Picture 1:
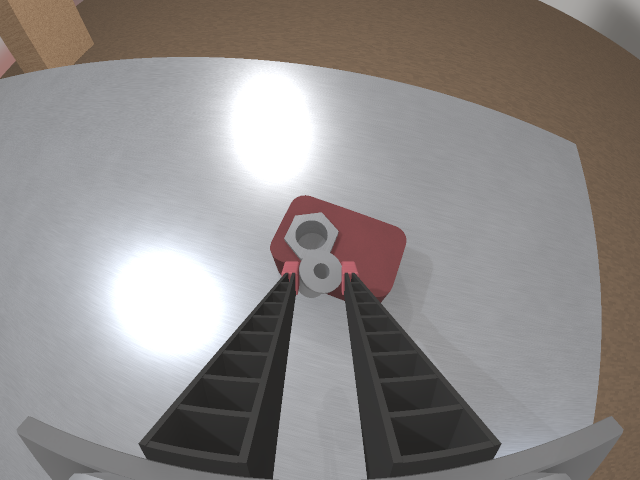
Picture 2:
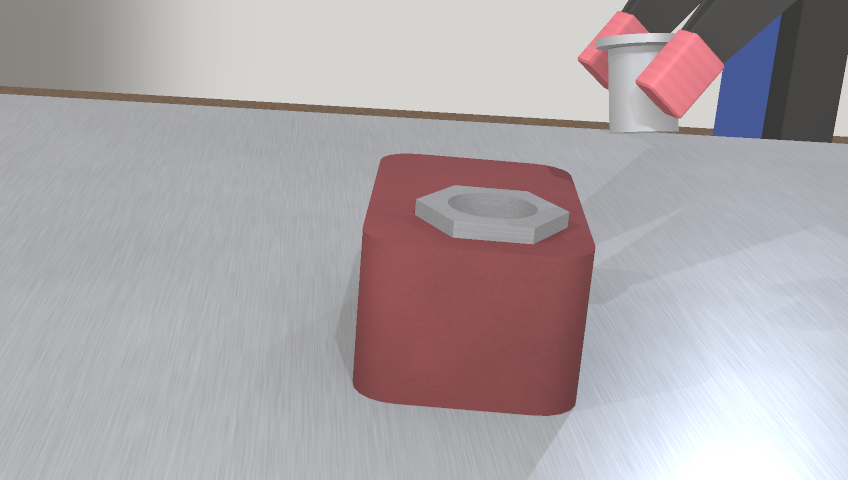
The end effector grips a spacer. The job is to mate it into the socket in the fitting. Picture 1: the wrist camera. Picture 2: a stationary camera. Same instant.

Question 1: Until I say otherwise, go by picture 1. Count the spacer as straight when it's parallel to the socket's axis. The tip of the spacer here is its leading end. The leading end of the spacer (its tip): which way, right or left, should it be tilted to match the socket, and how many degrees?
Right, 15°
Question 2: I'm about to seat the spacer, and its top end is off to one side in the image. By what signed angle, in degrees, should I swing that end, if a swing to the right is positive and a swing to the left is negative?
-15°
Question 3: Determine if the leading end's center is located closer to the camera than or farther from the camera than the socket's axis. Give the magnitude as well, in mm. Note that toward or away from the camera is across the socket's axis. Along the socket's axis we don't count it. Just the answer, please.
37 mm closer
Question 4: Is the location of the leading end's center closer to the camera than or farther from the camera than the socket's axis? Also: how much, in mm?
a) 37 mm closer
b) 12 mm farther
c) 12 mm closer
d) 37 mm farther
a
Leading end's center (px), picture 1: (310, 283)
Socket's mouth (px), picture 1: (311, 234)
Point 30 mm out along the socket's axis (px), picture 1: (310, 211)
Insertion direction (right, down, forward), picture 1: [0.00, 0.41, 0.91]
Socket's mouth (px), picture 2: (492, 205)
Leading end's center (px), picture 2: (643, 132)
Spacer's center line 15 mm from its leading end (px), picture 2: (642, 68)
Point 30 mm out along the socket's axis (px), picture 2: (505, 75)
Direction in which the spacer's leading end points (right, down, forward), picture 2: [0.03, 1.00, 0.06]
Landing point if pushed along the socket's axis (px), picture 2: (634, 201)
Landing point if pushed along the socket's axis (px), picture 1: (311, 291)
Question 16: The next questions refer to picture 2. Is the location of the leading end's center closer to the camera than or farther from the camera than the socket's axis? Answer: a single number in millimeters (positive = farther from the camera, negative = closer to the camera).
+18
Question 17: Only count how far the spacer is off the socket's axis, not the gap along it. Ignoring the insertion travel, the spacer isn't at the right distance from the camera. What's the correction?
Bring it closer to the camera.
